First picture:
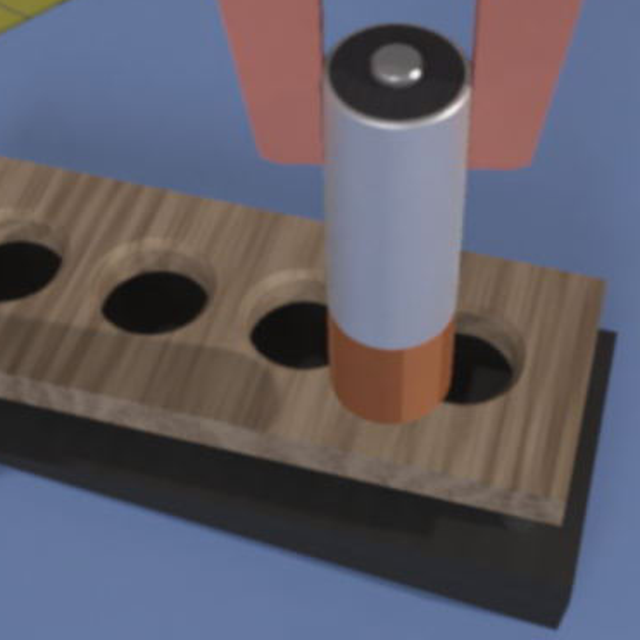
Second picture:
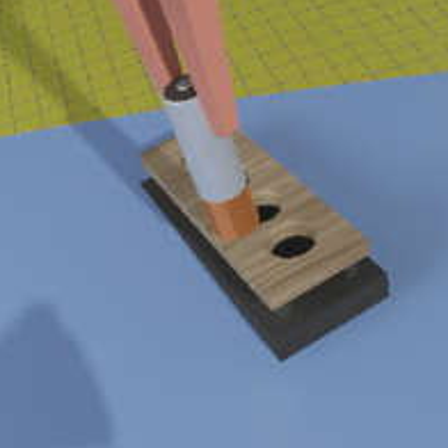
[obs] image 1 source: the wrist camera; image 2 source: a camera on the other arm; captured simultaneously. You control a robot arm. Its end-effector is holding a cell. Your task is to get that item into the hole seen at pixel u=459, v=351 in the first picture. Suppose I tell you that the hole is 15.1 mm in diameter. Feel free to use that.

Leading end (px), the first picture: (390, 374)
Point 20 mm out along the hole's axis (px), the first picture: (469, 247)
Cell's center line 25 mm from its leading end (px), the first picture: (393, 240)
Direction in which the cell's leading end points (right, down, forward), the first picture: [-0.01, 0.68, 0.73]
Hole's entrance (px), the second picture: (291, 238)
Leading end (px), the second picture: (236, 224)
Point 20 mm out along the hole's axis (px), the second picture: (279, 188)
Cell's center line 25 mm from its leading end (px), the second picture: (212, 159)
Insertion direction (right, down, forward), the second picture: [0.13, 0.73, 0.67]
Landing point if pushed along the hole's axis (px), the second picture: (243, 249)
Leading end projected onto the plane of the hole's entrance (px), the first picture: (387, 426)
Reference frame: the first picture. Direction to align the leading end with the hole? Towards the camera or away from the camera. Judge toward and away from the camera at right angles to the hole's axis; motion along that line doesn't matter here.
Away
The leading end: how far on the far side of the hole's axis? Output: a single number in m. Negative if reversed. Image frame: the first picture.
-0.0125
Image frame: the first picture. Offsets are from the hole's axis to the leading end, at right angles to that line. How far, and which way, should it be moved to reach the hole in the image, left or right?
8.3 mm right
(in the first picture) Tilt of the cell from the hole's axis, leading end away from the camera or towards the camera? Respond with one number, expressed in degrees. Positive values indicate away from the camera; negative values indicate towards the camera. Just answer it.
+3
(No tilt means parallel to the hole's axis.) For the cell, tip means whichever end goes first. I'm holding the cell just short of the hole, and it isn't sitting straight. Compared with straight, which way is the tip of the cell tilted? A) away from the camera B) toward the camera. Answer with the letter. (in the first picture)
A
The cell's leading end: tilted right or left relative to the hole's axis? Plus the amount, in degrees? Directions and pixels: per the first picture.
1 degree right
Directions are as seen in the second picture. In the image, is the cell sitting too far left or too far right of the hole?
Left
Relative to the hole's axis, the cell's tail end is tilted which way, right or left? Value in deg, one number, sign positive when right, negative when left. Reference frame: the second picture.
-3
